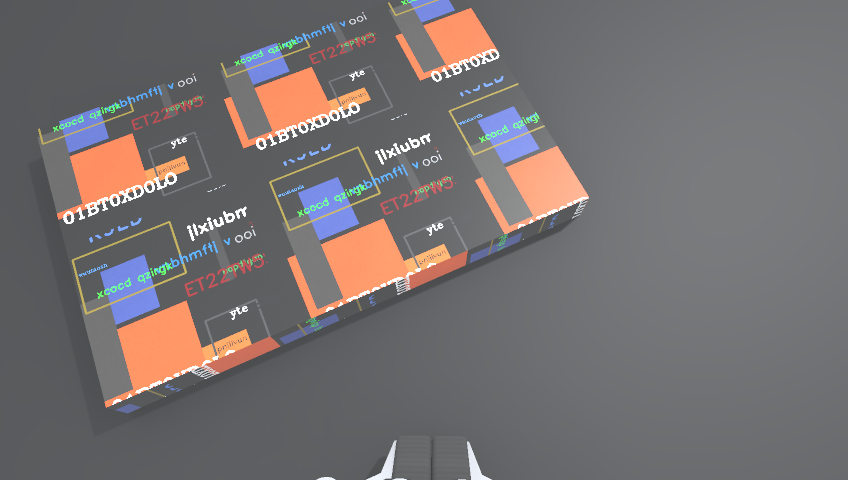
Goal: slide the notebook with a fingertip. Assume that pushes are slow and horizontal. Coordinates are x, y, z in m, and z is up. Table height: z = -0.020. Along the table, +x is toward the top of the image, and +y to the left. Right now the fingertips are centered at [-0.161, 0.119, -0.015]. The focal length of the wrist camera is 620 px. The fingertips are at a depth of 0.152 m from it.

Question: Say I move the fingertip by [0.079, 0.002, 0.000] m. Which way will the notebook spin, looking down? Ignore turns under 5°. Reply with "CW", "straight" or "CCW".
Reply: CCW
